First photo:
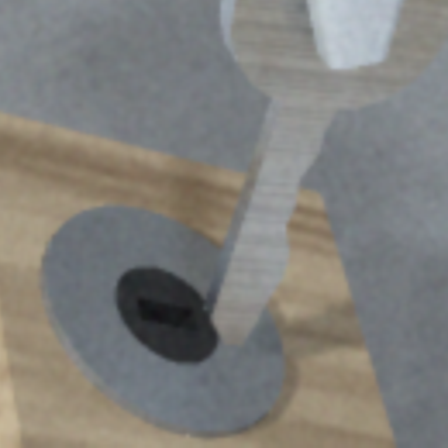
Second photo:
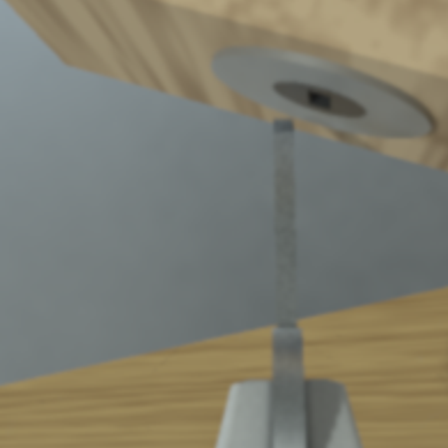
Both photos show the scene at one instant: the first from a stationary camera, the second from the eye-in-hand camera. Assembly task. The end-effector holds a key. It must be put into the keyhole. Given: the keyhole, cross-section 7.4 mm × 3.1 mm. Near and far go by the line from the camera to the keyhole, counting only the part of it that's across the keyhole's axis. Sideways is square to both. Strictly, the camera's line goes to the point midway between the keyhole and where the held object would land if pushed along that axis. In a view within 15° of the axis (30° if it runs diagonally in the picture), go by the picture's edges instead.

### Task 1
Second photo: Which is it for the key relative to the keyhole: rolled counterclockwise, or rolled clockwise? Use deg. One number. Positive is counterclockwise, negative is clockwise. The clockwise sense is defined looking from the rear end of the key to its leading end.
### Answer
-1.2
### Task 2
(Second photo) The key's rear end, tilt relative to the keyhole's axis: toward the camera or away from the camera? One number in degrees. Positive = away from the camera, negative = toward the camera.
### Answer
-11.9
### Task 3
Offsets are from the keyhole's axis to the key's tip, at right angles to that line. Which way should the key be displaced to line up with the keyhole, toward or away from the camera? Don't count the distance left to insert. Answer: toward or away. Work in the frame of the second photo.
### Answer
toward
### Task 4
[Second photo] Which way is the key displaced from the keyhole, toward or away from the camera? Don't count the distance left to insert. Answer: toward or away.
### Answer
away
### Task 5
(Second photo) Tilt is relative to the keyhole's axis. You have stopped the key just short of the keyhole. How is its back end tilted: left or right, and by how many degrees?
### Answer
Right, 16.6°
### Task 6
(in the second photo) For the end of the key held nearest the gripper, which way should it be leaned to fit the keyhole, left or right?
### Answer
left
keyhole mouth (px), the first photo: (167, 314)
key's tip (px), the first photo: (229, 337)
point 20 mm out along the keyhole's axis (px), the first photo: (263, 195)
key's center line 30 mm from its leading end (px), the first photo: (310, 93)
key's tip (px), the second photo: (283, 121)
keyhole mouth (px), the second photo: (319, 100)
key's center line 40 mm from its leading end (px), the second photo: (288, 414)
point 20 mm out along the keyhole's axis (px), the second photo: (276, 244)
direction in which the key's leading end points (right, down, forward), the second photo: [-0.01, -0.96, 0.27]
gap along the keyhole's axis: 3.0 mm
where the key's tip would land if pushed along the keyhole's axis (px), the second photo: (289, 101)
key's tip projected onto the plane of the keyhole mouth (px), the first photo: (214, 355)
